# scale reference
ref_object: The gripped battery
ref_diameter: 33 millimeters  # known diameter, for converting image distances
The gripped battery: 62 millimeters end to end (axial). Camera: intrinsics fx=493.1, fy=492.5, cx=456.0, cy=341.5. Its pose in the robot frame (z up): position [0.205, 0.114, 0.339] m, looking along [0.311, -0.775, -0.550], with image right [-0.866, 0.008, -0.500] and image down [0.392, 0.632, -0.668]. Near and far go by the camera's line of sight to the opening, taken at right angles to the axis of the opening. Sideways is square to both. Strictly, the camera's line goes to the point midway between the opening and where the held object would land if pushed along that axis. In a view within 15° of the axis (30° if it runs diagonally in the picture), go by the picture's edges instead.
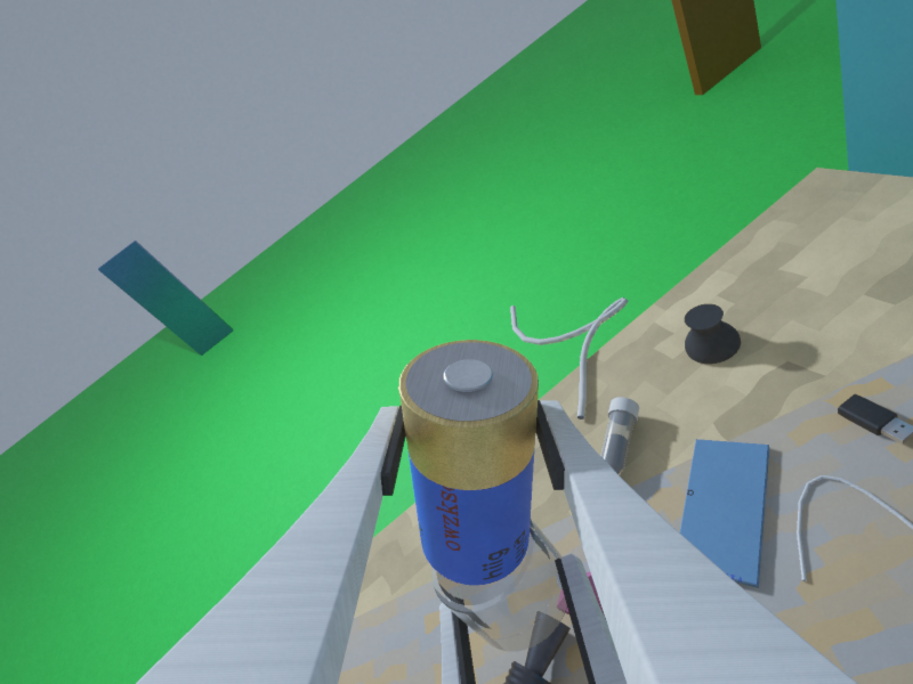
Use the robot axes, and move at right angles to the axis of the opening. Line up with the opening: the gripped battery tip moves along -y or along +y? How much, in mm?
0.1 mm +y
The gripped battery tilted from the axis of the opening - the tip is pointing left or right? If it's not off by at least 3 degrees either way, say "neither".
left
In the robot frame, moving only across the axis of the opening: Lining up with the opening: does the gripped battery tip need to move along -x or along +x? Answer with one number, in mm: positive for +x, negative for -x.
2.6
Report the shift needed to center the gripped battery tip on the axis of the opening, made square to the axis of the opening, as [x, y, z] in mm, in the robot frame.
[2.6, 0.1, -0.1]
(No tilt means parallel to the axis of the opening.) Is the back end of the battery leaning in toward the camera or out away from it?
toward
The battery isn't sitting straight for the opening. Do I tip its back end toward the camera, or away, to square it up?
Away
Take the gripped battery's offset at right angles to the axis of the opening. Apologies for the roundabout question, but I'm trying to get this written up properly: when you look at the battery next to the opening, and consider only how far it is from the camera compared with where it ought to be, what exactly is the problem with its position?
It's too close to the camera
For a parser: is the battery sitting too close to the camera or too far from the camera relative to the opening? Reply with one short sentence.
It is too close to the camera.
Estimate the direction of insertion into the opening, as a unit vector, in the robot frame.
[-0.03, 0.10, -0.99]
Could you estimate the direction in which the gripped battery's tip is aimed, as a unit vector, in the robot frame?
[0.46, 0.09, -0.88]
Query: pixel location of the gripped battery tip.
x=474, y=534
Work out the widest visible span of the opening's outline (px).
110
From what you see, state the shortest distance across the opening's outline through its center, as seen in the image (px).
81
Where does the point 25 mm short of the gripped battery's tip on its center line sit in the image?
x=472, y=479
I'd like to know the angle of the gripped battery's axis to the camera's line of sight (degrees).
35
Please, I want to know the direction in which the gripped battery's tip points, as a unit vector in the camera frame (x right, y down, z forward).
[0.05, 0.83, 0.56]
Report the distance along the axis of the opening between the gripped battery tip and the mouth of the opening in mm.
8.5 mm
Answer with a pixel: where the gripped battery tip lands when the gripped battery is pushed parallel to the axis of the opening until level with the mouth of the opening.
x=488, y=548
